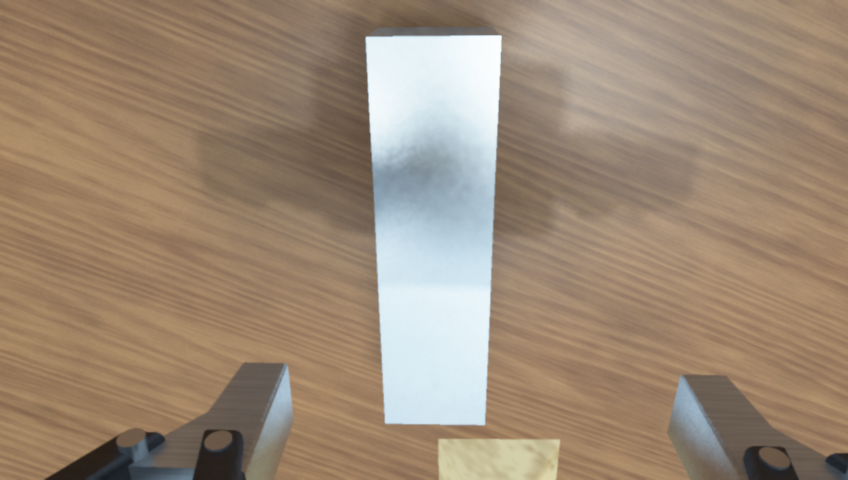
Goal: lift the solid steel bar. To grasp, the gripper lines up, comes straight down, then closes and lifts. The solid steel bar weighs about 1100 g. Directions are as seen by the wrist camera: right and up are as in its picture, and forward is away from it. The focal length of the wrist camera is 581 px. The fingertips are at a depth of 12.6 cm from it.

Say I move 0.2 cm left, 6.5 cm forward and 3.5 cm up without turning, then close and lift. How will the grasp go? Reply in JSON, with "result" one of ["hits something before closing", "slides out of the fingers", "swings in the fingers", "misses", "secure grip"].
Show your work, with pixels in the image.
Open fingertips: (330, 237) and (582, 243)
Their height above the table: 1.5 cm
Way in: clear.
The fingers overlap it by 1.4 cm from their tips.
Width at the pads: 3.4 cm
Once gripped, the pads press on it head-on.
Weight: about 1100 g
Center of mass: (434, 239), 0.1 cm horizontally from the middle of where it's gripped
The pads can hold that.
Answer: {"result": "secure grip"}

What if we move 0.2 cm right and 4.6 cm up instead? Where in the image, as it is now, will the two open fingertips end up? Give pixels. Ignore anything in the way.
(297, 184) and (680, 192)

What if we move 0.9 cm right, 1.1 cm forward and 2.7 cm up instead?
(338, 268) and (691, 276)
